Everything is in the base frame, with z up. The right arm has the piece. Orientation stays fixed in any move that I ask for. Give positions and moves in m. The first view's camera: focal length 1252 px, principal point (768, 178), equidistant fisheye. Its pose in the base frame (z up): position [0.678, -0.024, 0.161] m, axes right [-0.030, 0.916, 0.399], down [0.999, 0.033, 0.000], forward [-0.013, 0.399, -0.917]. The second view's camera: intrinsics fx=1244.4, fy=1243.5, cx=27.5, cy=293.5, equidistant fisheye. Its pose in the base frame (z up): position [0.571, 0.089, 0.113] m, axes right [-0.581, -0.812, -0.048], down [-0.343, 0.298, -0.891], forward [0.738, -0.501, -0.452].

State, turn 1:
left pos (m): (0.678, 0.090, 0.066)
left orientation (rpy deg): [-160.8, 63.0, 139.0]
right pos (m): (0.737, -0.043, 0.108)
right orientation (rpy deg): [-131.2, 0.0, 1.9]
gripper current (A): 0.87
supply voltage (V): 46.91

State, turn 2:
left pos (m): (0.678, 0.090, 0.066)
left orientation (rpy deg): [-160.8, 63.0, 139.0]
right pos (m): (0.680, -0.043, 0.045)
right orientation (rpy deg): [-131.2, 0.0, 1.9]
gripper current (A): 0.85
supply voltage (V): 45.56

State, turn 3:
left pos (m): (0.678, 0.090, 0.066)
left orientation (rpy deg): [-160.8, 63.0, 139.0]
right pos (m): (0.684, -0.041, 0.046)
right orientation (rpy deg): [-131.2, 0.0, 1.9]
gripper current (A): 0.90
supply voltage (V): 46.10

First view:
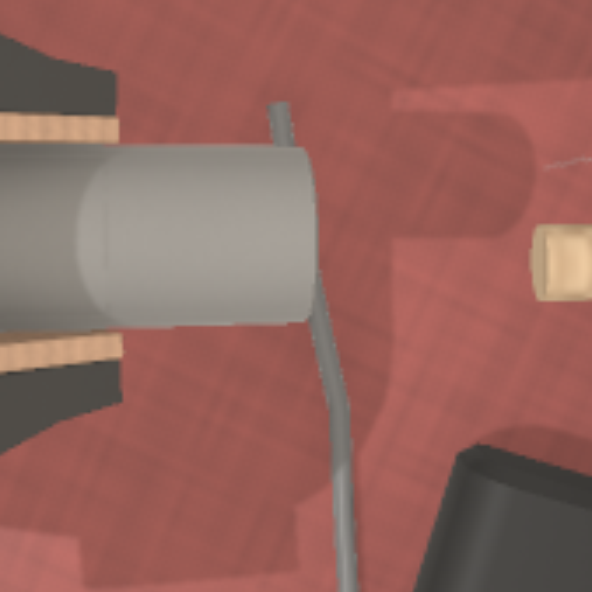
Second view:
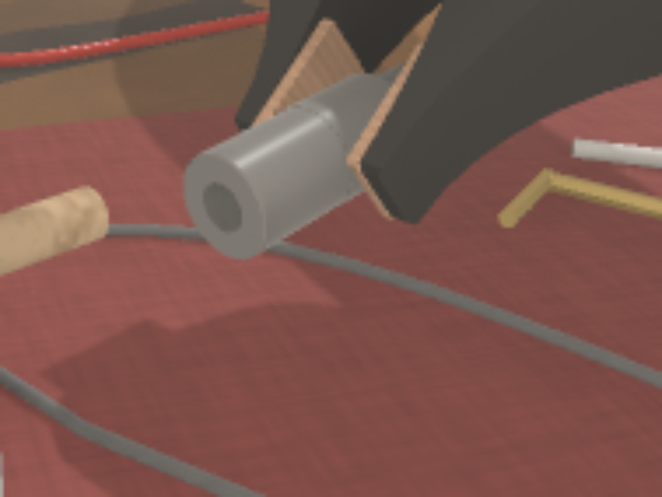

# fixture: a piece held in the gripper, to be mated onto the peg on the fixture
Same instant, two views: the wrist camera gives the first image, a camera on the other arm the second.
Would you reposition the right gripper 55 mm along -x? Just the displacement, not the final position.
(-0.055, 0.000, 0.000)
